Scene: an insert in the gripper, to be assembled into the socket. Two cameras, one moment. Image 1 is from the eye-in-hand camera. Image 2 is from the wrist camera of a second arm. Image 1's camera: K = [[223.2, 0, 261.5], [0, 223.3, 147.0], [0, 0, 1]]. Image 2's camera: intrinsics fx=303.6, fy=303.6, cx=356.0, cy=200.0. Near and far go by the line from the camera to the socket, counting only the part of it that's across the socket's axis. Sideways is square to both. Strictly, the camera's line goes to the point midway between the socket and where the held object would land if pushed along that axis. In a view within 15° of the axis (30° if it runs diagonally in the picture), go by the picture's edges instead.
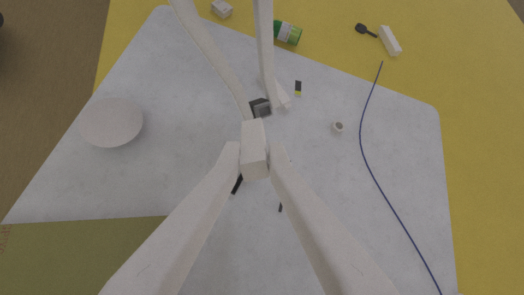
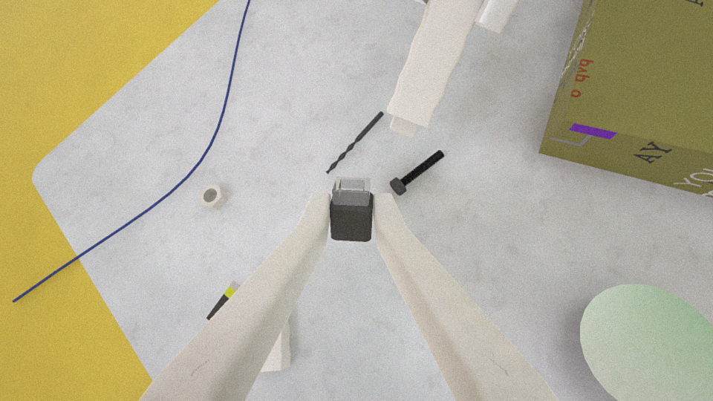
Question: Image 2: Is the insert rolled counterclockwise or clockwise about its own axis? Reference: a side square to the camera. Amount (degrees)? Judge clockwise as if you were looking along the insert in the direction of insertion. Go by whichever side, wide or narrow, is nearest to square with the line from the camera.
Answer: 7.9° counterclockwise

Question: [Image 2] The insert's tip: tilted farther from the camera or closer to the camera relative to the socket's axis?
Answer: Closer

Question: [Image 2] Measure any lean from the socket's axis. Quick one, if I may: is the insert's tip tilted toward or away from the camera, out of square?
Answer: Toward

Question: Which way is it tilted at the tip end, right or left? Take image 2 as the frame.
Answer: left

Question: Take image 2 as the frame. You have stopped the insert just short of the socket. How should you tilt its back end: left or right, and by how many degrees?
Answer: Left, 18.8°
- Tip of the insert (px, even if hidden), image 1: [253, 124]
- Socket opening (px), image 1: [264, 111]
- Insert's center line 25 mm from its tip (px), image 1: [253, 139]
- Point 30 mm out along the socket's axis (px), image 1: [278, 117]
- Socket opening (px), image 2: [351, 183]
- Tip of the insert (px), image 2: [400, 132]
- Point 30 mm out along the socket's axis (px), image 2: [351, 112]
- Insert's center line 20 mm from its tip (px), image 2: [423, 78]
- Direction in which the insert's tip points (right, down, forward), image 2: [-0.33, 0.85, 0.41]
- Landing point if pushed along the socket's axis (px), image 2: [396, 185]
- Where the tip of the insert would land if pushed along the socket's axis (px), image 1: [245, 118]

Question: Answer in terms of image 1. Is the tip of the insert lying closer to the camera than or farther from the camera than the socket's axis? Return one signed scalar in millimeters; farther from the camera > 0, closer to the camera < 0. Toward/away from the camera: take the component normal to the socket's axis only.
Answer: -13

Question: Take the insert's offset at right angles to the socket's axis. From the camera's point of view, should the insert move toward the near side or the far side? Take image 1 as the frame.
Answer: Toward the far side.
